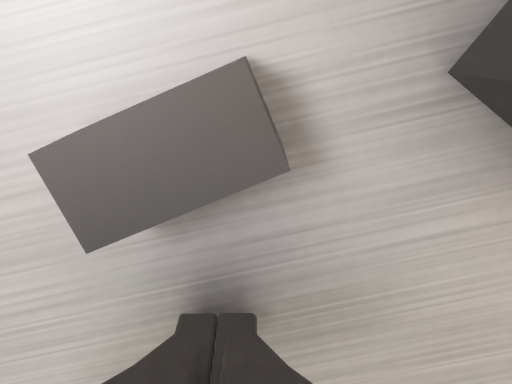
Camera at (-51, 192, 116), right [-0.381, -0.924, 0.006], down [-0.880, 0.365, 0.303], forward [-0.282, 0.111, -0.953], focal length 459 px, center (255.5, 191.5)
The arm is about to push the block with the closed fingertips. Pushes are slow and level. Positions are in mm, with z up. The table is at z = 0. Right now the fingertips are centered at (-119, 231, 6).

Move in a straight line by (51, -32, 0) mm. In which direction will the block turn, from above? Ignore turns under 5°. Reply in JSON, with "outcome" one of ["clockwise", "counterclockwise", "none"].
{"outcome": "counterclockwise"}

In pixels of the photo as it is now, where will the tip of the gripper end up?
(257, 125)

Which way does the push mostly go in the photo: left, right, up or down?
up

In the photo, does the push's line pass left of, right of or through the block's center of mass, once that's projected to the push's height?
Right of it
